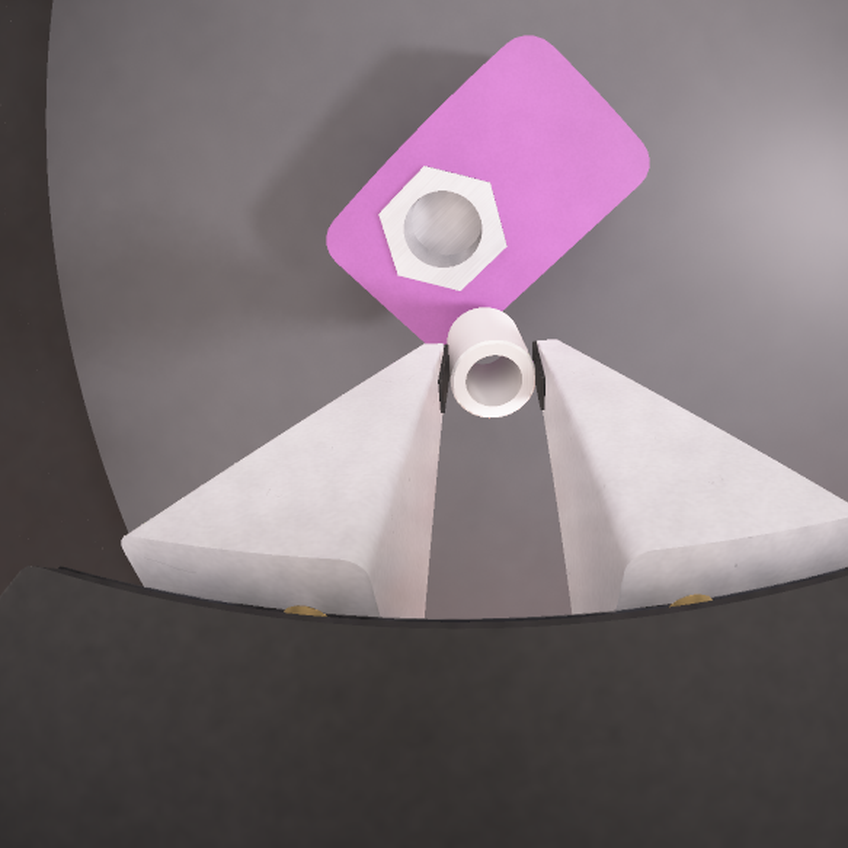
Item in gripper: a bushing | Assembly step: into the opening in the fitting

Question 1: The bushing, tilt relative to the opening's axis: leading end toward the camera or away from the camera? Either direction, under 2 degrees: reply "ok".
ok
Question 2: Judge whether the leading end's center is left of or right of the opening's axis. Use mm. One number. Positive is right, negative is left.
16
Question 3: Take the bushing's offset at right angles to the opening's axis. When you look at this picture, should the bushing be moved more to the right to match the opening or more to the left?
left
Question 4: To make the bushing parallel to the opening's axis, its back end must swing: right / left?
left
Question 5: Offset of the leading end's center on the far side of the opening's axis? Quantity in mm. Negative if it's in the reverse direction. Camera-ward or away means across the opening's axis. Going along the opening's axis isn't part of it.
30
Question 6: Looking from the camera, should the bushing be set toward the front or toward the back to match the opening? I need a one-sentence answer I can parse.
It should be set toward the front.
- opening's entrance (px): (442, 229)
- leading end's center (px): (483, 342)
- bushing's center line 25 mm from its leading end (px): (493, 379)
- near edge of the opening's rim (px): (447, 190)
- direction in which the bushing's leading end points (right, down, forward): [-0.09, -0.38, 0.92]
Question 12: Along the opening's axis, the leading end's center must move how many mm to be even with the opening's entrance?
Can't tell exactly from nearly end-on: roughly 0 to 12 mm. A look from the side would settle it.
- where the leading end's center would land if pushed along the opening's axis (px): (483, 338)
